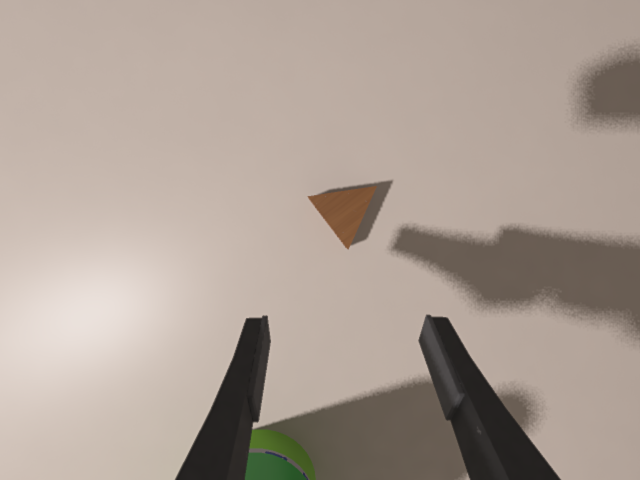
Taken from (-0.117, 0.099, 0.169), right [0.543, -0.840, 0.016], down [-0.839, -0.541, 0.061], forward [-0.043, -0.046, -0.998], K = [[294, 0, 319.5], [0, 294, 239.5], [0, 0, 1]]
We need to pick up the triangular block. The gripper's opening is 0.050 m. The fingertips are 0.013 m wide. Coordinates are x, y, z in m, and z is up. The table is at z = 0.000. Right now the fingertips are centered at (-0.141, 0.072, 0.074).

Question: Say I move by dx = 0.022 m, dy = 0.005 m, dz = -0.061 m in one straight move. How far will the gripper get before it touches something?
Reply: All the way

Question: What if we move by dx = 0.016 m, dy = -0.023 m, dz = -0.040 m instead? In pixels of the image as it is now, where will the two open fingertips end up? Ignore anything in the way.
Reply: (343, 296) and (450, 295)

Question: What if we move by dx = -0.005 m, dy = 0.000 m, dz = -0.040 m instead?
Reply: (277, 305) and (385, 304)

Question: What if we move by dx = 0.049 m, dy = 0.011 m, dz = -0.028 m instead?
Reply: (320, 192) and (440, 193)

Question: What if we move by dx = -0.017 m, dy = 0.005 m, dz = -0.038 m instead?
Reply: (252, 324) and (361, 323)

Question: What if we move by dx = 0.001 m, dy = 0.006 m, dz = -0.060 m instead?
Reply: (277, 280) and (371, 279)

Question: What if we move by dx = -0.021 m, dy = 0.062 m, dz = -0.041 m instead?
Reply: (143, 263) and (252, 262)

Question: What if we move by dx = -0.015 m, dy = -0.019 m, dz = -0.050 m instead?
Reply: (301, 336) and (400, 335)

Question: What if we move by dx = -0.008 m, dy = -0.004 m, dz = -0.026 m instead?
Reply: (277, 326) and (397, 325)
